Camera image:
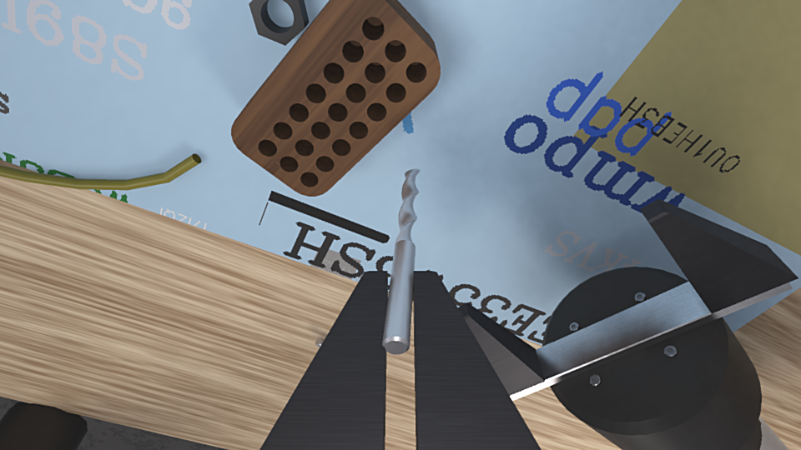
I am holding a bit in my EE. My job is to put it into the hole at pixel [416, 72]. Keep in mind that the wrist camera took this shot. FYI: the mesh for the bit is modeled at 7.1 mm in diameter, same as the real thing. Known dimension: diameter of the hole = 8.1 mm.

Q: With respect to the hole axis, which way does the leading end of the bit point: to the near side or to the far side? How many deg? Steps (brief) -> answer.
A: If it were straight, the bit would be seen about 30° from end-on
It's seen about 29° from end-on
Its back end leans 30 - 29 = 1° to the near side, so its leading end points to the far side
Answer: 1° to the far side
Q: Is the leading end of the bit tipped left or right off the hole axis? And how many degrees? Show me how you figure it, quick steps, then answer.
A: Leading end at (412, 172)
50 mm back along its center line: (405, 246)
If it were straight, that would be at (415, 248)
The difference has a component of 9.9 px left
At about 2.98 px/mm, that's 9.9 / 2.98 = 3.3 mm
Its back end leans asin(3.3 / 50) = 4° that way, so its leading end points right
Answer: 4° right
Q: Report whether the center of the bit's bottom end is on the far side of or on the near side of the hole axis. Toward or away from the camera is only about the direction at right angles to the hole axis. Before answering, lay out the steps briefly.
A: Leading end at (412, 172), hole at (416, 72)
Gap along the axis ≈ 8.3 mm
Pushed straight in, it lands at (411, 163)
Its miss has a component of 89.5 px to the far side
Scale that way ≈ 2.26 px/mm
Offset = 89.5 / 2.26 = 39.6 mm
Answer: Far side
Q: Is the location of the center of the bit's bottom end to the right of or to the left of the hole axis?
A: Left
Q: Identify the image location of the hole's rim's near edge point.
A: (415, 62)
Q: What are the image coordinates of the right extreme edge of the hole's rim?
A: (426, 71)
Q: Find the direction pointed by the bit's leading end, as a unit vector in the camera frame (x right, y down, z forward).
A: [0.07, -0.59, 0.80]
